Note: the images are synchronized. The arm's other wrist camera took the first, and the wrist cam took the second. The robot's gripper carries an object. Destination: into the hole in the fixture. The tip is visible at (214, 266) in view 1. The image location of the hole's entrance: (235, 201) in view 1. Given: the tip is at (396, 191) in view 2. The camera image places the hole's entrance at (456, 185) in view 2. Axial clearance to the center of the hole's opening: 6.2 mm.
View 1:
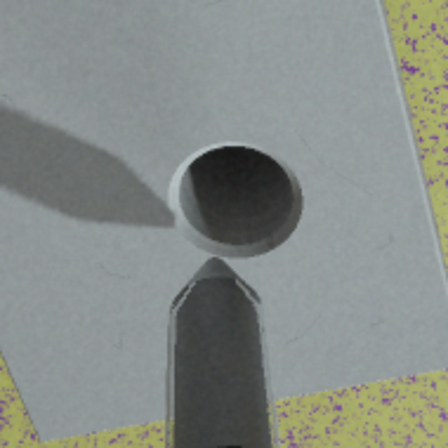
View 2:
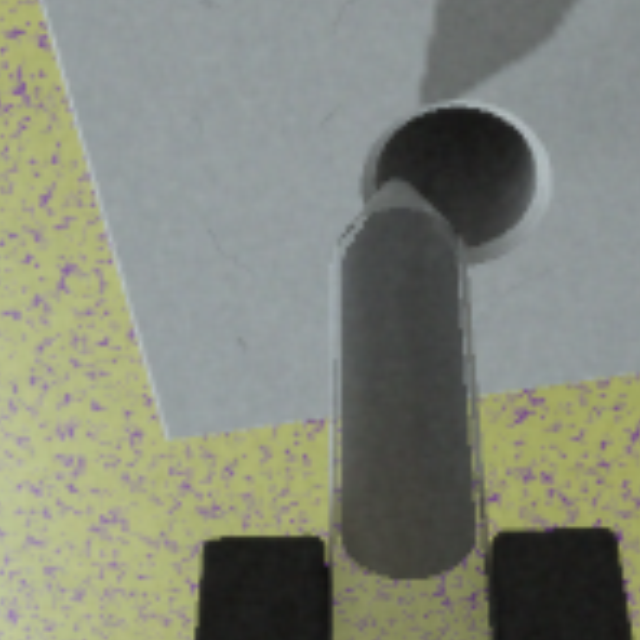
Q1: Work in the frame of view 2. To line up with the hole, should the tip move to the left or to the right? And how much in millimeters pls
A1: 5.5 mm right
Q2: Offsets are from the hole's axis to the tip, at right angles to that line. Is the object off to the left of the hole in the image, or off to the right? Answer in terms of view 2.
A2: It's off to the left.
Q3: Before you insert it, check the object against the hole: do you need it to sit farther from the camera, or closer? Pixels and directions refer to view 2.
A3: Farther
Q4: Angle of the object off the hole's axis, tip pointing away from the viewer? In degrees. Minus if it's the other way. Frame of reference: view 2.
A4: -6.4
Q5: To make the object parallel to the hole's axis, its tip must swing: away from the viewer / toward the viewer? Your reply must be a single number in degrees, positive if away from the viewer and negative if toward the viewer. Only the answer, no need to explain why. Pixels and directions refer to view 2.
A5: +6.4
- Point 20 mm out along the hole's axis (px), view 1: (223, 295)
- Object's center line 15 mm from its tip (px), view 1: (218, 343)
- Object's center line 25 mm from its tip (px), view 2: (403, 374)
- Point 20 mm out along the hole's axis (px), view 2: (466, 300)
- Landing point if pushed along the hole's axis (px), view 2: (395, 159)
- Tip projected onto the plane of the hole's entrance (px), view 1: (218, 239)
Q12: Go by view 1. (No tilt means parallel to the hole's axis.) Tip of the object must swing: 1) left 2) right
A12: 2
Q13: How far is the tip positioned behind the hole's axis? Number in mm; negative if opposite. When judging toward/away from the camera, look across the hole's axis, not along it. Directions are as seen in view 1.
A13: +6.1
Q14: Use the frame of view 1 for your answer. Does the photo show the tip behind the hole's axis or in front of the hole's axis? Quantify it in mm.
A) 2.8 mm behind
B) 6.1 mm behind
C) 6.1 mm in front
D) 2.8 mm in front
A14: B
